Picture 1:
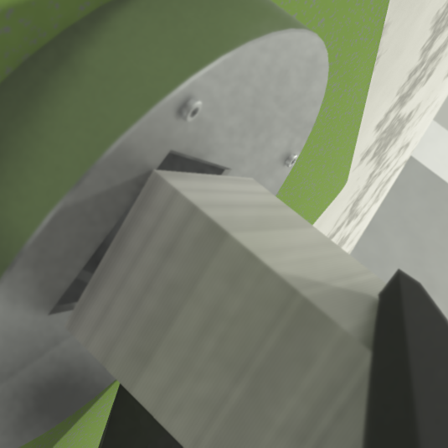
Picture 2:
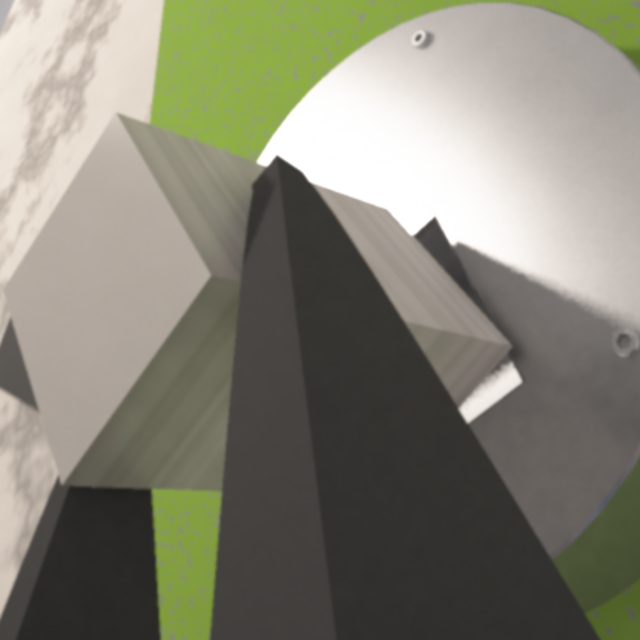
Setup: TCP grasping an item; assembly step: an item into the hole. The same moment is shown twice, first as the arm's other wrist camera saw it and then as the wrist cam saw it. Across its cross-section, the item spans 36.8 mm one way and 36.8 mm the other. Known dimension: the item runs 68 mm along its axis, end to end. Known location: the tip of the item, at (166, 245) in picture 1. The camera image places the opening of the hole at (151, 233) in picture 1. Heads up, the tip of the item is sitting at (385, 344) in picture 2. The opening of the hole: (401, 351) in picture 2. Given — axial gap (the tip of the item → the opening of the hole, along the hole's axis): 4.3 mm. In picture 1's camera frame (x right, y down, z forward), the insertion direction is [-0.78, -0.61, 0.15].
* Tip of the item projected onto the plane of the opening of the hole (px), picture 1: (151, 233)

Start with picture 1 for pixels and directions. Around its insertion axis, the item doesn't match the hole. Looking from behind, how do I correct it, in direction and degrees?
Clockwise by 10.1°

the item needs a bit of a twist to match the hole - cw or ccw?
cw
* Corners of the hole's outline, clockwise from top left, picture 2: (312, 329), (433, 220), (518, 380), (365, 496)
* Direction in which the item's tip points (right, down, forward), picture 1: [-0.75, -0.57, 0.33]
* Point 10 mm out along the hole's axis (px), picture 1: (186, 262)
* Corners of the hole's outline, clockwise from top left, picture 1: (169, 154), (228, 172), (136, 293), (53, 310)
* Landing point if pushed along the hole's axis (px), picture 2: (401, 350)
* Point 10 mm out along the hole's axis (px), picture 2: (365, 335)
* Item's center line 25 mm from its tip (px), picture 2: (294, 325)

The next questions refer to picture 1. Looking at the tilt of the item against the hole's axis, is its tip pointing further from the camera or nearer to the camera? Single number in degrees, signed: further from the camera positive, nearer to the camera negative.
+10.5

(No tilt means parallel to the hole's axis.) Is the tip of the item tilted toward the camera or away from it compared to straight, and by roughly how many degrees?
Away from the camera, 10.5°

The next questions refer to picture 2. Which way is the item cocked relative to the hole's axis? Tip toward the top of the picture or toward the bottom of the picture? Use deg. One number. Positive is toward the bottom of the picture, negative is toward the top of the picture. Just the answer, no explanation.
-7.3

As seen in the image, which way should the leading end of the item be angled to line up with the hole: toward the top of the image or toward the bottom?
bottom
